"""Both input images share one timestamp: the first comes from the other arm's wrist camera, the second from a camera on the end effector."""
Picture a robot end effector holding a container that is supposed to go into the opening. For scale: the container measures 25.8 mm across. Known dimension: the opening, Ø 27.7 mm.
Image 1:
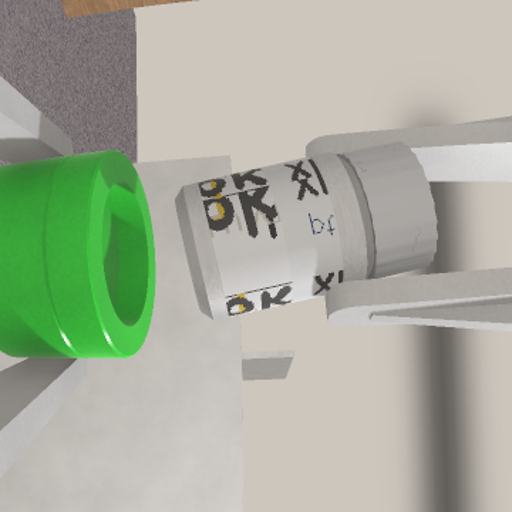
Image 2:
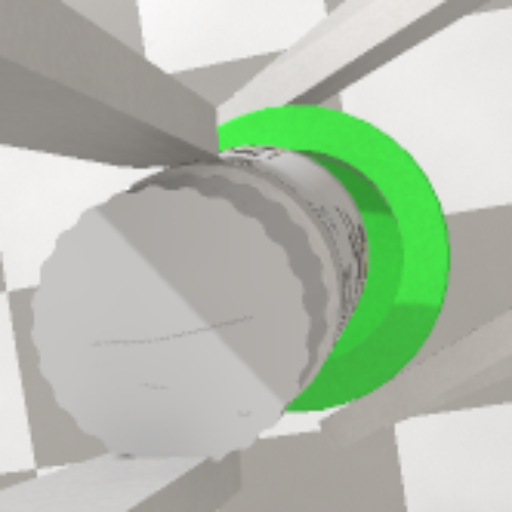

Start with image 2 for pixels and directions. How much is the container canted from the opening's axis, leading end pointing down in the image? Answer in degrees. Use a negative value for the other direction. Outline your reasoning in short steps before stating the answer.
Leading end at (261, 252)
30 mm back along its center line: (205, 298)
If it were straight, that would be at (224, 226)
The difference has a component of 71.0 px down in the image
At about 10.44 px/mm, that's 71.0 / 10.44 = 6.8 mm
Its tail end leans asin(6.8 / 30) = 13° that way, so its leading end points up in the image
Final answer: -13
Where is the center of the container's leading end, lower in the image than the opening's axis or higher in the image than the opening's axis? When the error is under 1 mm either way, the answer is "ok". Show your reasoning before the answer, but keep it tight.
Leading end at (261, 252), opening at (293, 257)
Gap along the axis ≈ 11.1 mm
Pushed straight in, it lands at (272, 259)
Its miss has a component of 2.4 px down in the image
Scale that way ≈ 7.85 px/mm
Offset = 2.4 / 7.85 = 0.3 mm
Final answer: ok
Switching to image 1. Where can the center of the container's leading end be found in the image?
(188, 255)
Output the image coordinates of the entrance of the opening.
(127, 253)
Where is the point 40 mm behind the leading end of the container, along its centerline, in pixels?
(389, 209)
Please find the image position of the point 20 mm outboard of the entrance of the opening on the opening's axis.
(232, 246)
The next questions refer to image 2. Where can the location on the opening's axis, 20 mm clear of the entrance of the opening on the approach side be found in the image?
(277, 242)
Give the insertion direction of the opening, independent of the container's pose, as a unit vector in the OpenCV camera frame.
[0.10, -0.01, 0.99]
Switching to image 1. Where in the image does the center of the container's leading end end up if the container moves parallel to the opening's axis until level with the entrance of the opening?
(132, 258)
